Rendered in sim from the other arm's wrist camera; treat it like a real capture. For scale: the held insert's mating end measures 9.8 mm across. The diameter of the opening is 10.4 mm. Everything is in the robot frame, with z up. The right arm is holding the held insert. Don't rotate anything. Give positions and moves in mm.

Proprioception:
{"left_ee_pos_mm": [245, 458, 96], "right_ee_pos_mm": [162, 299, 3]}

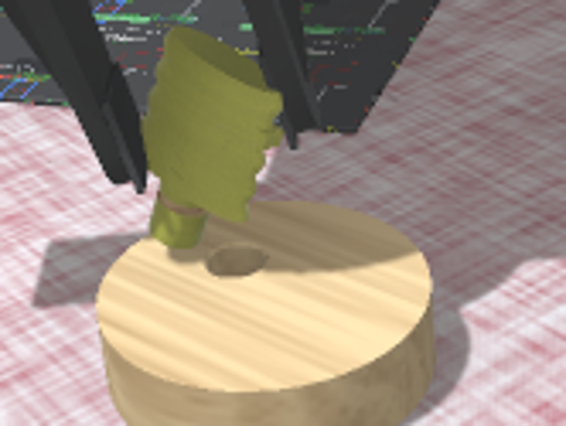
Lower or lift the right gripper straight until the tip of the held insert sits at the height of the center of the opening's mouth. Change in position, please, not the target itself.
[0, 0, -4]
